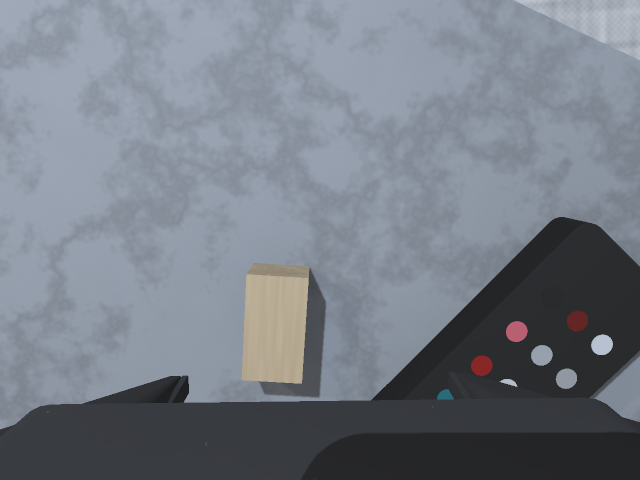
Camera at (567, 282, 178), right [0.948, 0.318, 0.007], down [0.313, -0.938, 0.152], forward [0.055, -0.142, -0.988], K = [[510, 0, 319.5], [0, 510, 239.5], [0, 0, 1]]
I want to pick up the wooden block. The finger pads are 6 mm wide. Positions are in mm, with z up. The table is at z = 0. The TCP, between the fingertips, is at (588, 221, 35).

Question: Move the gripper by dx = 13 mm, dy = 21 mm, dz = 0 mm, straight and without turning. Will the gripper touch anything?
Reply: No.

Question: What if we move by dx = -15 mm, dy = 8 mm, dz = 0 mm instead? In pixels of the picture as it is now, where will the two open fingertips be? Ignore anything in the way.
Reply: (148, 343) and (411, 340)

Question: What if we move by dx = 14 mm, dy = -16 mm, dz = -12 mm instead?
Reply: (224, 425) and (460, 422)
